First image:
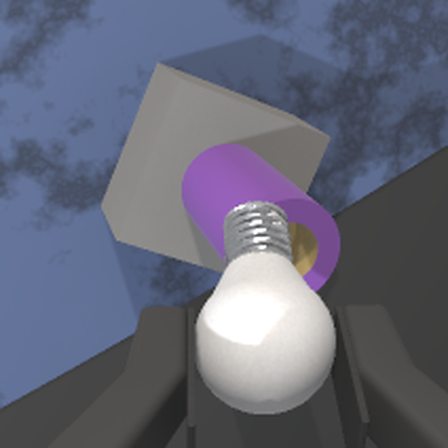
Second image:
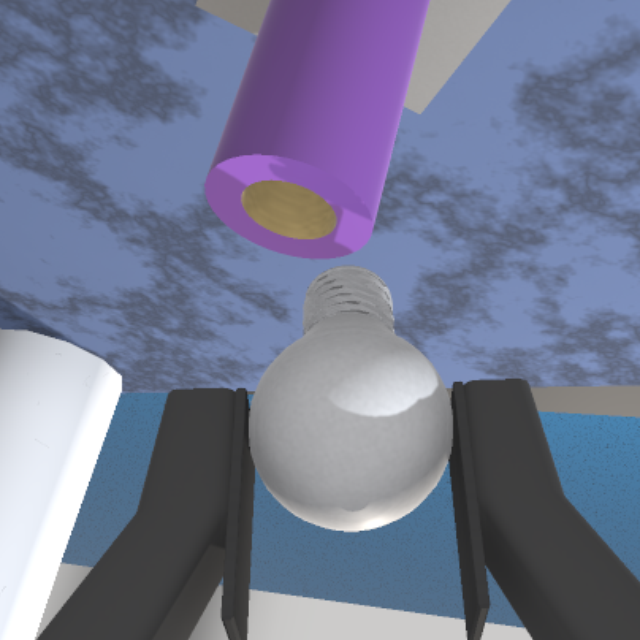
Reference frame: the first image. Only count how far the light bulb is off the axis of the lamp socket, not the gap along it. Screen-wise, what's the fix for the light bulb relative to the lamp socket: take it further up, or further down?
Take it further down on the screen.

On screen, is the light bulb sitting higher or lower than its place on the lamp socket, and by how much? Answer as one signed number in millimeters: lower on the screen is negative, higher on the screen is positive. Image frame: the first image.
+10.9 mm

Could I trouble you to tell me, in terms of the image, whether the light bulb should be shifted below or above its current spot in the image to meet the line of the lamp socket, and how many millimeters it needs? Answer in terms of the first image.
Below, 10.9 mm

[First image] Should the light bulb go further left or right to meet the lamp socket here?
right

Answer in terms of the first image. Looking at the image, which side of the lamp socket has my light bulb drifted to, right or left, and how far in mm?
Left, 10.7 mm

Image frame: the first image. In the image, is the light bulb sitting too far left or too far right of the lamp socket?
Left

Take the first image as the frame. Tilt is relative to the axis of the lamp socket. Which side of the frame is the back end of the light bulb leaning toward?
Left

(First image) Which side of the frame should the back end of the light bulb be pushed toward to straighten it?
Right

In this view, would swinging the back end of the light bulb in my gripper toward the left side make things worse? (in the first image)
Yes

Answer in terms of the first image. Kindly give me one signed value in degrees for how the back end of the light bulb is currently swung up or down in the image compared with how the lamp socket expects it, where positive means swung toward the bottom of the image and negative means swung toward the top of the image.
+28.3°

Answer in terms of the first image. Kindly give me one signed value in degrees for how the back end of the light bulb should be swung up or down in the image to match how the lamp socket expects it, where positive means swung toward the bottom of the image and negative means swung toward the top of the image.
-28.3°
